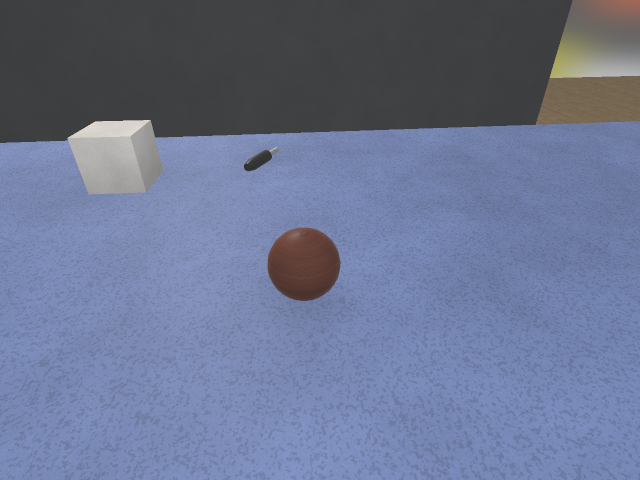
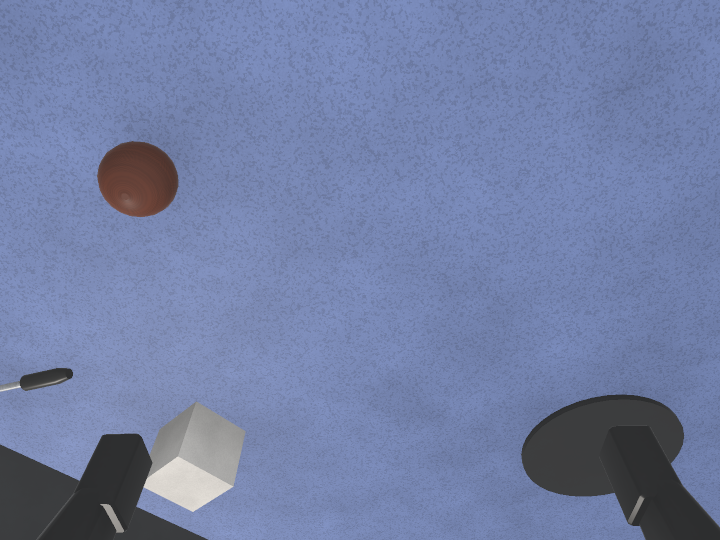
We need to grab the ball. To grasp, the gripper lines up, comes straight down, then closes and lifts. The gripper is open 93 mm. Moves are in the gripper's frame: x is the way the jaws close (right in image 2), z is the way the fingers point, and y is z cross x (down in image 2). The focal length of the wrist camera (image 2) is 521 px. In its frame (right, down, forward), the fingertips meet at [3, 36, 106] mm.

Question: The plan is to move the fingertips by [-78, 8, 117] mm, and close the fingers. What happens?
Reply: The fingers miss it, and close on air.
